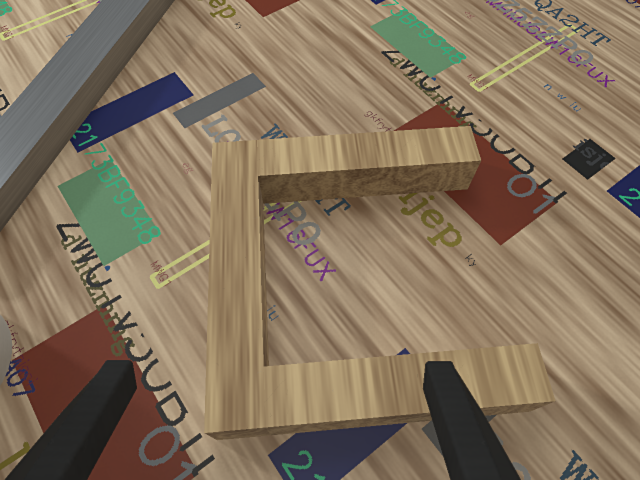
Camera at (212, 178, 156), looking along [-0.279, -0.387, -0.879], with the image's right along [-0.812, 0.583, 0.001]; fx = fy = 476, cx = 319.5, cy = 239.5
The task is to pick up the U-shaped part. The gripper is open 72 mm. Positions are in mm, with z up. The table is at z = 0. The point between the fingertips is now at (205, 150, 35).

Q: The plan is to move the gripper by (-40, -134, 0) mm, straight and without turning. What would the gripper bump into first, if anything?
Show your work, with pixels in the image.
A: Path of the gripper's tip: (279, 374) to (173, 24)
Height above the table: 35 mm to 35 mm
Nothing is in the way.
Answer: Nothing

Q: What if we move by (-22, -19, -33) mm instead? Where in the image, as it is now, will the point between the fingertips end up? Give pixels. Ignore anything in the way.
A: (310, 311)

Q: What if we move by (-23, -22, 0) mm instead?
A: (304, 263)
